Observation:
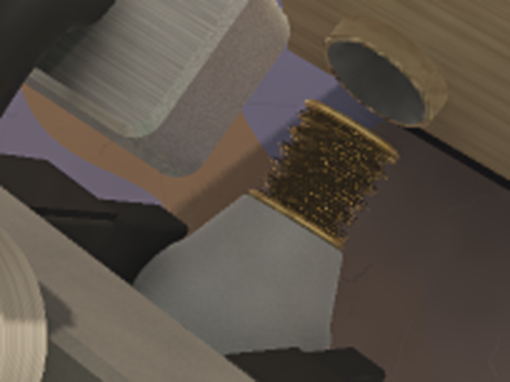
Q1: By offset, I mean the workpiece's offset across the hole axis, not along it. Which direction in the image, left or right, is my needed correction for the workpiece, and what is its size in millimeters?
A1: Left, 2 mm
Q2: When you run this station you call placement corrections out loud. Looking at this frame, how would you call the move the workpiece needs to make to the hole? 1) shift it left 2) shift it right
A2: 1
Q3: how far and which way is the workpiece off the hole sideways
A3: 2 mm right
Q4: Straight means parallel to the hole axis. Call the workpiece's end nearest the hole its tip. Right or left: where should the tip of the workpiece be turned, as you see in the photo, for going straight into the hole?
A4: right
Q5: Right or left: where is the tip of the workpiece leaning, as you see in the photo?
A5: left
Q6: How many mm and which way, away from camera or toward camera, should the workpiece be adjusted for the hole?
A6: 4 mm toward the camera.
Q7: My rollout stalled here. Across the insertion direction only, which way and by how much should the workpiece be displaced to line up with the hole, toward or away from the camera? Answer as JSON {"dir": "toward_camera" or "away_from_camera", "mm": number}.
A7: {"dir": "toward_camera", "mm": 4}
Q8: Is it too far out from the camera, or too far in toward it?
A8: Too far out from the camera, 4 mm.
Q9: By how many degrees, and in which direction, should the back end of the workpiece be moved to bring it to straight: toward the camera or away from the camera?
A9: 17°, toward the camera
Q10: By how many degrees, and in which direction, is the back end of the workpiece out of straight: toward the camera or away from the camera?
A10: 17°, away from the camera
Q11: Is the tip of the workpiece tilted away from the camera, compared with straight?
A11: No
